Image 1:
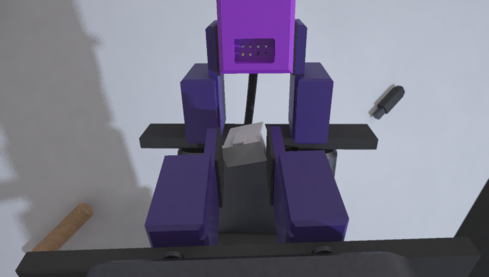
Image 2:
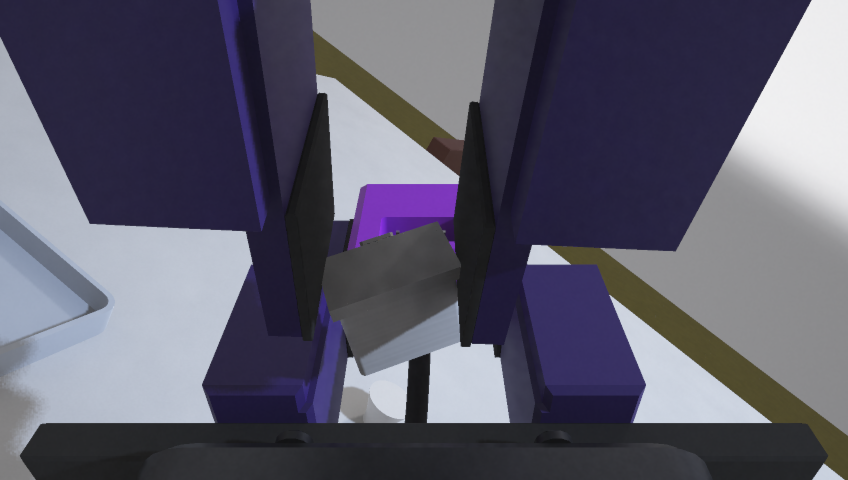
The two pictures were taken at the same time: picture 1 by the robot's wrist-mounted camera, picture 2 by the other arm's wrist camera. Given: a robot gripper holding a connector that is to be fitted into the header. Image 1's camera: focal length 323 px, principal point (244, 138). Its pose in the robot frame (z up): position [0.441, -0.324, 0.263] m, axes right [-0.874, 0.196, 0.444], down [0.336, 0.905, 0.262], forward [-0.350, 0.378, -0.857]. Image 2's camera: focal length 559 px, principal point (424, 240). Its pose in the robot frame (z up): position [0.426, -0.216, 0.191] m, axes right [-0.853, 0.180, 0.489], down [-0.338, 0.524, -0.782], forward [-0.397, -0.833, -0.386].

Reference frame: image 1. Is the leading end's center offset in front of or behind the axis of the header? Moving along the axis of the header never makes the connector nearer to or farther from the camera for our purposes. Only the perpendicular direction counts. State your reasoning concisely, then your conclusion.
Image 1: leading end at (249, 133), header at (254, 51)
Image 2: leading end at (405, 336), header at (420, 228)
Let g be the gap along the axis, d the offset away from image 1's camera, and s the offset to the right in image 1
s ≈ 1.7 mm
In image 1 it looks 32.5 mm out along the axis: 0.14 g + 0.99 d - 0.05 s = 32.5
In image 2 it looks -15.2 mm out along the axis: 0.86 g - 0.51 d - 0.06 s = -15.2
Solving: g = 1.8 mm, d = 32.7 mm
Answer: behind
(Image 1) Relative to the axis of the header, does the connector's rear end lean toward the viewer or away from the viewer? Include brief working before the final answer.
If it were straight, the connector would be seen about 22° from end-on
It's seen about 35° from end-on
Its rear end leans 35 - 22 = 13° away from the viewer, so its leading end points toward the viewer
Answer: away
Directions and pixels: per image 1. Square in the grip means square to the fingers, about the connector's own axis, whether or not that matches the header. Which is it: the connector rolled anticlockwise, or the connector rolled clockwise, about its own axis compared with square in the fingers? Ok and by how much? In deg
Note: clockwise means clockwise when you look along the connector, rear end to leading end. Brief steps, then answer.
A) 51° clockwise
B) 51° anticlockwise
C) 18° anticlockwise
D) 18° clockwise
Across its leading end, its midline runs from (233, 136) to (266, 129)
Square in the fingers, that would run from (231, 131) to (267, 134)
So it's rolled about 18° anticlockwise
Answer: C
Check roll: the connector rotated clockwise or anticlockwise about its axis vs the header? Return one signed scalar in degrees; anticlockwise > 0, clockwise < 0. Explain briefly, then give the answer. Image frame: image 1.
Across its leading end, its midline runs from (233, 136) to (266, 129)
Matched to the header, that would run from (231, 132) to (267, 134)
So it's rolled about 18° anticlockwise
Answer: 18
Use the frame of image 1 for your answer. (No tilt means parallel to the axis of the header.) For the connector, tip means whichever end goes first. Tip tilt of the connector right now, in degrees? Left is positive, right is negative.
-7°
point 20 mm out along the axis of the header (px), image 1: (252, 60)
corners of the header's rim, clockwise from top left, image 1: (233, 38), (275, 38), (274, 63), (233, 63)
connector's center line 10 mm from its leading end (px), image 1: (245, 147)
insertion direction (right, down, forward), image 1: [0.05, -0.39, 0.92]
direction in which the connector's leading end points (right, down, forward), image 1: [0.18, -0.56, 0.81]
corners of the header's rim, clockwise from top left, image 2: (381, 216), (460, 216), (463, 241), (378, 241)
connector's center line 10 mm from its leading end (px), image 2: (393, 289)
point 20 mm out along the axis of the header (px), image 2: (420, 129)
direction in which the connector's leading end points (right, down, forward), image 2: [0.14, 0.72, 0.68]
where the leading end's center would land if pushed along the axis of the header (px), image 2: (405, 346)
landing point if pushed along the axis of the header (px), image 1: (249, 131)
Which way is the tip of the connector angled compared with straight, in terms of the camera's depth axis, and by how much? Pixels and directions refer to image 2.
Away from the camera, 11°
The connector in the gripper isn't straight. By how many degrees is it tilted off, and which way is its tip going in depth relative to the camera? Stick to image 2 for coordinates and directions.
11°, tip away from the camera
